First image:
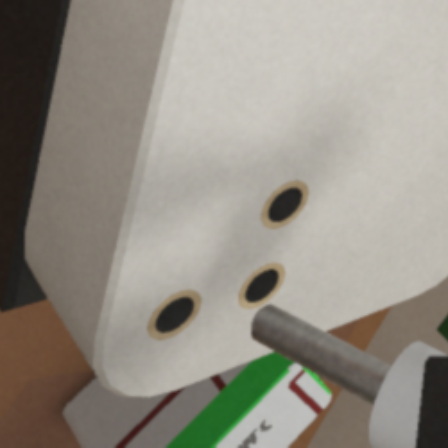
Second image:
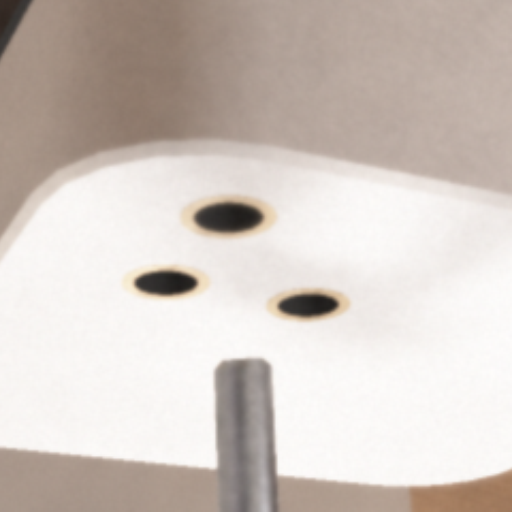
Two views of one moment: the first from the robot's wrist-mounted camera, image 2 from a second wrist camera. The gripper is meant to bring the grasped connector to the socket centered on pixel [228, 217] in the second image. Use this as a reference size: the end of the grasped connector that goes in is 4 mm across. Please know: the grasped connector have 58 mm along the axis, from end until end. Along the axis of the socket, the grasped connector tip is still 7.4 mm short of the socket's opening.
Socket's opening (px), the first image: [174, 314]
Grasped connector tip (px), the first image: [259, 319]
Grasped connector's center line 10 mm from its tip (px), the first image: [334, 359]
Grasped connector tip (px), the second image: [242, 358]
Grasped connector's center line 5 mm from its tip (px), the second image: [245, 436]
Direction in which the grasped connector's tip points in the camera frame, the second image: [-0.06, -0.96, 0.28]
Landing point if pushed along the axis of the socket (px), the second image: [242, 257]
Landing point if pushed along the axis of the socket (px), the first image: [224, 276]

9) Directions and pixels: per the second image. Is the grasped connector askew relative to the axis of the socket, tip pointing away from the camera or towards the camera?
Towards

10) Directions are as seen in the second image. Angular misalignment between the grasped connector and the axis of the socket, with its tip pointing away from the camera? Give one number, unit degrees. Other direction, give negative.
-19

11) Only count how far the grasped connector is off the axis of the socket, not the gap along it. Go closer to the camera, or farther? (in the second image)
Closer.

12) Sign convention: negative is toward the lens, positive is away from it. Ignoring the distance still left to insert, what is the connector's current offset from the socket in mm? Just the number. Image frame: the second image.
6.3

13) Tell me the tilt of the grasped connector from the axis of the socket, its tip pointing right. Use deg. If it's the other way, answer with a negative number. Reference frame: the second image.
-2

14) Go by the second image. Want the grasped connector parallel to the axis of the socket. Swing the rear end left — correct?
Yes
